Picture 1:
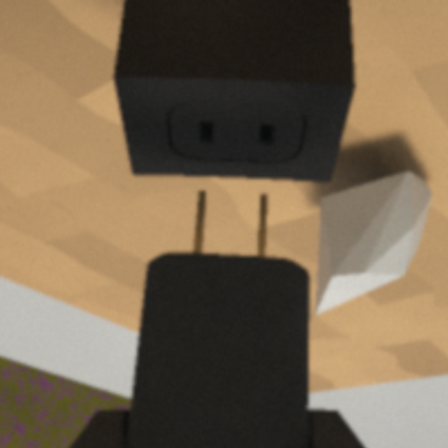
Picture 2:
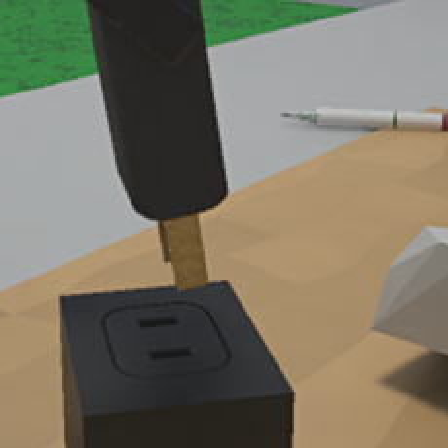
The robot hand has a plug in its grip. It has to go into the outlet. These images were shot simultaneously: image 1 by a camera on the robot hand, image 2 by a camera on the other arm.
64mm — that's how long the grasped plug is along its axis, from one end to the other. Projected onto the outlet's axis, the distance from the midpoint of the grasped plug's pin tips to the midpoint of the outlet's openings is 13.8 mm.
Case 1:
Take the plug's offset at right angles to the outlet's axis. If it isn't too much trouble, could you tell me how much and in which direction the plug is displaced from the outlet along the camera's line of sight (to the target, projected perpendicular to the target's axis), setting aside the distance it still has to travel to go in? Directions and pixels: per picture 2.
1 mm away from the camera
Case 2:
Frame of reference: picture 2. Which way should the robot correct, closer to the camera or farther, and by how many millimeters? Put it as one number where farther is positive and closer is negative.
-1 mm
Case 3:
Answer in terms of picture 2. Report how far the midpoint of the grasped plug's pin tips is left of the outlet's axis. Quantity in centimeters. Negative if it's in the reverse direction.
-0.4
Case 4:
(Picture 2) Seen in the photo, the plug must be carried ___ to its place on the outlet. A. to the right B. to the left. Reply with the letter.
B
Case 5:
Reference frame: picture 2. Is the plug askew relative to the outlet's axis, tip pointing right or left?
right
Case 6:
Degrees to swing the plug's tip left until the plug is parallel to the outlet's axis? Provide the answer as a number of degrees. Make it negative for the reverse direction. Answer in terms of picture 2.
8.6
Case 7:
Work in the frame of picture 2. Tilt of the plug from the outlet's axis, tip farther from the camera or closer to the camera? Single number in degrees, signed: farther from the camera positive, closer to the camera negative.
2.9
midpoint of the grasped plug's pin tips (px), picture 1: (232, 200)
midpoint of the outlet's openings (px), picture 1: (236, 133)
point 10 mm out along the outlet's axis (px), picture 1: (234, 173)
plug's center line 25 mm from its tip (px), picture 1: (226, 303)
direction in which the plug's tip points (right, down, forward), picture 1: [0.06, -0.92, 0.39]
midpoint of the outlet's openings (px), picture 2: (163, 337)
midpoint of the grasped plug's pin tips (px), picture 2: (185, 272)
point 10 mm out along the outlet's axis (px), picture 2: (163, 292)
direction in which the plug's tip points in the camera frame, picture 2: [0.16, 0.94, 0.29]
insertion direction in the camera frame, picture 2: [0.01, 0.97, 0.25]
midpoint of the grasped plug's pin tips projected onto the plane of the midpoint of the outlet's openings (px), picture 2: (185, 335)
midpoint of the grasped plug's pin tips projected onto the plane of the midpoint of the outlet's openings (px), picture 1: (235, 144)
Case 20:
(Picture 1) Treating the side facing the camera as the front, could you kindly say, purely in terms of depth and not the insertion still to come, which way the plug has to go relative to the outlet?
Toward the front
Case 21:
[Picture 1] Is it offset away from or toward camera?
Away
